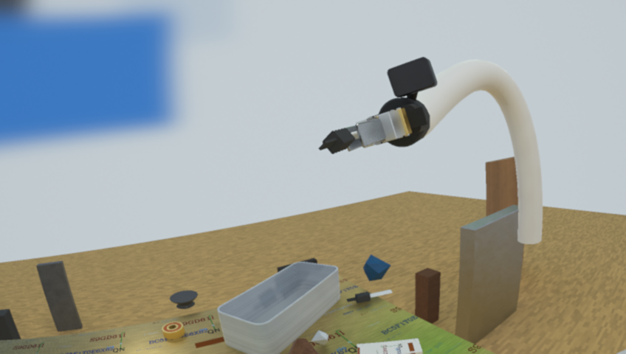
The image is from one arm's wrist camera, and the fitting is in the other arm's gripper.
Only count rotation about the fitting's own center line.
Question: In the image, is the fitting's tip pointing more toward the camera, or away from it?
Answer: toward

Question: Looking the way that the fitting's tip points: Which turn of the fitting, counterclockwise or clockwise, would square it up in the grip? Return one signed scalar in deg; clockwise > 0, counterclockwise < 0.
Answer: -26

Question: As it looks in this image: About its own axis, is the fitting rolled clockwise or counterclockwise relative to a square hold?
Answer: counterclockwise
